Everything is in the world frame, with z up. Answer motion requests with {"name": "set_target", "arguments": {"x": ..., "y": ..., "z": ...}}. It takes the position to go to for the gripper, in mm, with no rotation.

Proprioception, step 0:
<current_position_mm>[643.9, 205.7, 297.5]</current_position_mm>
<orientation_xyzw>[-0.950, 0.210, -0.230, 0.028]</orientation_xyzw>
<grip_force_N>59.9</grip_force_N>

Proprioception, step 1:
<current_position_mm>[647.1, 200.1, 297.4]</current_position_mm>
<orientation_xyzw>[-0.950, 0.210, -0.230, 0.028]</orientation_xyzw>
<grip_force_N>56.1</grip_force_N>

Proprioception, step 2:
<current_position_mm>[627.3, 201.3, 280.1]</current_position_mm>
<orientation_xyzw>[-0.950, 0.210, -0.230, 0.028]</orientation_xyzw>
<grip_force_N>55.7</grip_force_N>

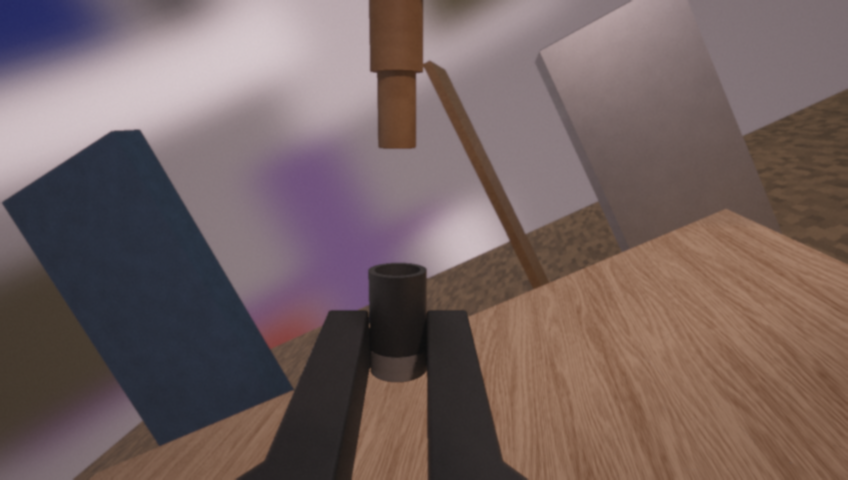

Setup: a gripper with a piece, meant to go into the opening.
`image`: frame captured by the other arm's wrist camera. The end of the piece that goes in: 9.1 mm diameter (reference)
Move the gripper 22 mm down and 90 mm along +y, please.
{"name": "set_target", "arguments": {"x": 627.3, "y": 291.3, "z": 258.1}}
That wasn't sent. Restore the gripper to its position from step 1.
{"name": "set_target", "arguments": {"x": 647.1, "y": 200.1, "z": 297.4}}
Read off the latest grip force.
55.7 N
